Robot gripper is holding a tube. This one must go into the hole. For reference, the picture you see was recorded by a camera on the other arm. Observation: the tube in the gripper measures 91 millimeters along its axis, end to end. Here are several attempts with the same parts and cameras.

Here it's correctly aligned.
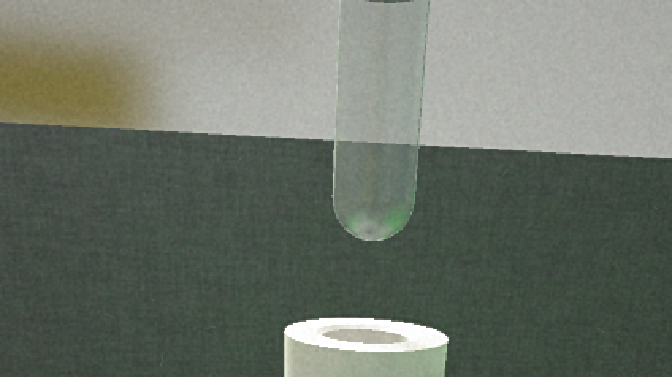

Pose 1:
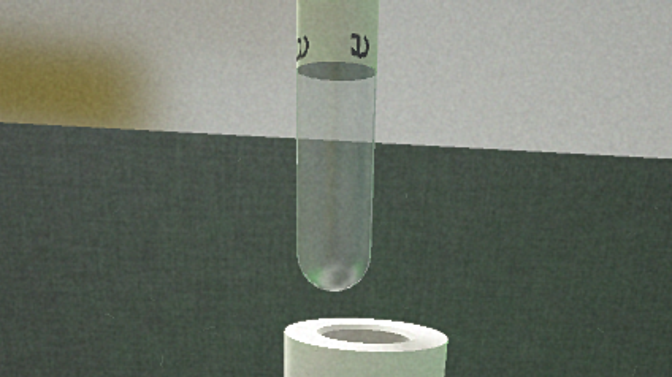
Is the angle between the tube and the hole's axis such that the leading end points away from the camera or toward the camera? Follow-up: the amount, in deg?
1° toward

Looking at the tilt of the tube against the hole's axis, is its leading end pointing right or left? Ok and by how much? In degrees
1° right

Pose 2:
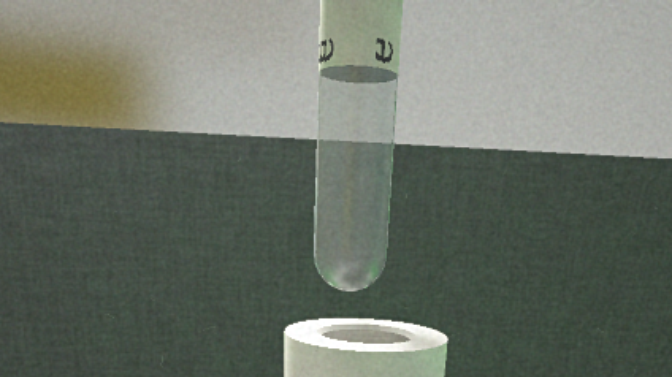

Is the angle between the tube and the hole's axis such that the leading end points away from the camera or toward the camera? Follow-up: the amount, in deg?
0°

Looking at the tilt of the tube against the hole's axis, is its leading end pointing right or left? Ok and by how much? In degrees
0°

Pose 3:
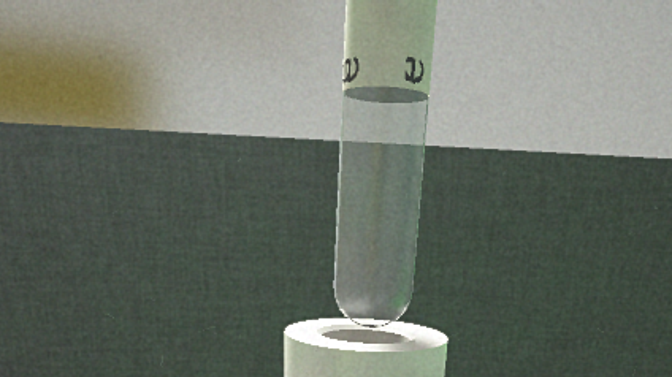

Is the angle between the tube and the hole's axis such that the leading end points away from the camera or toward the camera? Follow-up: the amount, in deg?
0°

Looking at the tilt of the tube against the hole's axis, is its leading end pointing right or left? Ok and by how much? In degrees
0°

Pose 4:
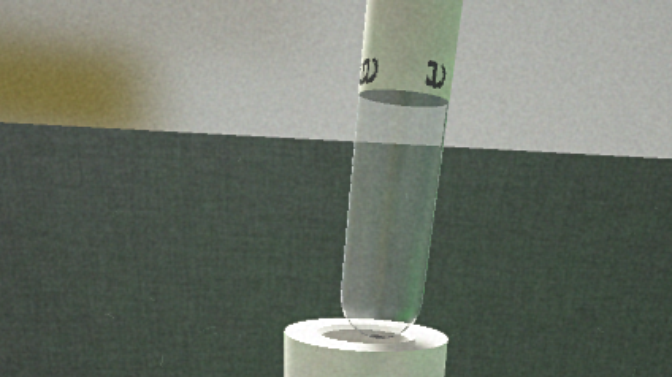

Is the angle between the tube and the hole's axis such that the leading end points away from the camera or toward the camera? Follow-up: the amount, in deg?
1° away

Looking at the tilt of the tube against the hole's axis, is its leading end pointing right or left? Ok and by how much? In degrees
3° left

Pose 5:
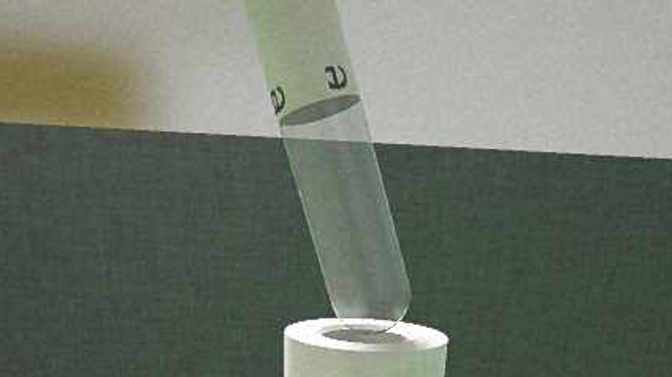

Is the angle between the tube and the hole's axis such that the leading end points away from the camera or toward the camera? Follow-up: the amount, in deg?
1° toward

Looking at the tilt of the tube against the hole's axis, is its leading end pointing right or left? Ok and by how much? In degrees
19° right

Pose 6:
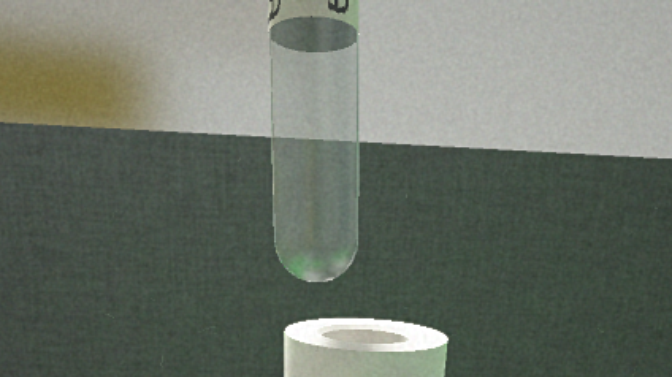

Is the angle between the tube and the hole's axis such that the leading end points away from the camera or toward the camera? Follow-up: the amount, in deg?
6° toward

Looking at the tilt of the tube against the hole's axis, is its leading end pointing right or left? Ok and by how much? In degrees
3° right

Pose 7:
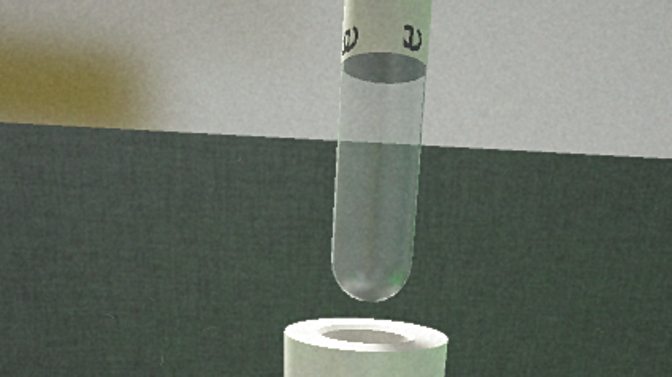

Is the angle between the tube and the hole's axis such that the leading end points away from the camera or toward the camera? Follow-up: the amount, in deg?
7° toward

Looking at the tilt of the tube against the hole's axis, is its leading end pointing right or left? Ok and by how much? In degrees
0°
